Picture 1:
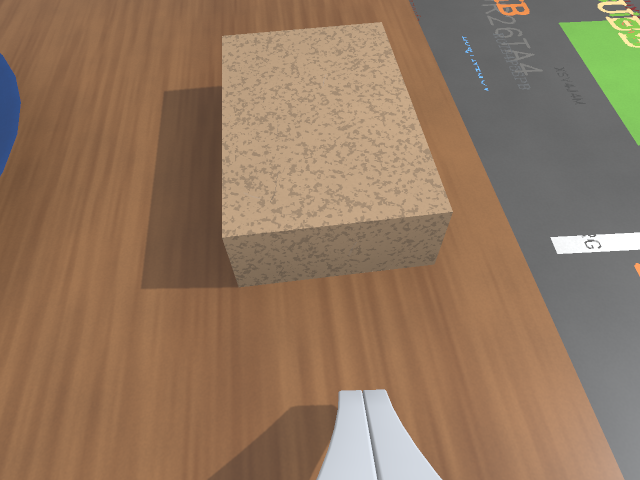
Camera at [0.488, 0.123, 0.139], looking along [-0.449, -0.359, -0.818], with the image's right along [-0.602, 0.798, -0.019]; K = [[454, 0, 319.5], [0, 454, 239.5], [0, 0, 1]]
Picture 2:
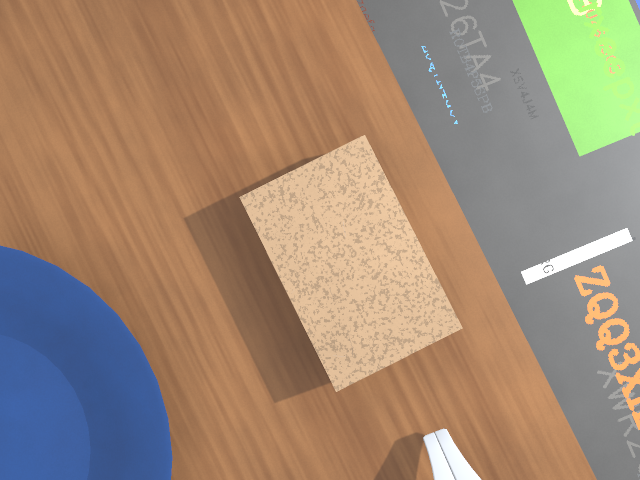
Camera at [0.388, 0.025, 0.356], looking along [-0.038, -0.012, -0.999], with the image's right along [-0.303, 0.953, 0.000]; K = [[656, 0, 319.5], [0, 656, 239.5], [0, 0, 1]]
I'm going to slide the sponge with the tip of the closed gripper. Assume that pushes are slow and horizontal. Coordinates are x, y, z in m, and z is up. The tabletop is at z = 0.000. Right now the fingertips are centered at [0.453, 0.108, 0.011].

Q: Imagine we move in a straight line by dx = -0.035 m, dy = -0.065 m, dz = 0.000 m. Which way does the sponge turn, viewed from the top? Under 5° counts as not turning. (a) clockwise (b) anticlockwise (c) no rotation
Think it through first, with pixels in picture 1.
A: The push goes from [362, 395] to [268, 209].
In picture 1, it goes mostly up.
The center of mass is at [318, 139]. Projected to the push's height, it's at [318, 147].
The push's line passes left of the center of mass.
Pushing up, left of the center of mass, turns it clockwise.
Answer: a
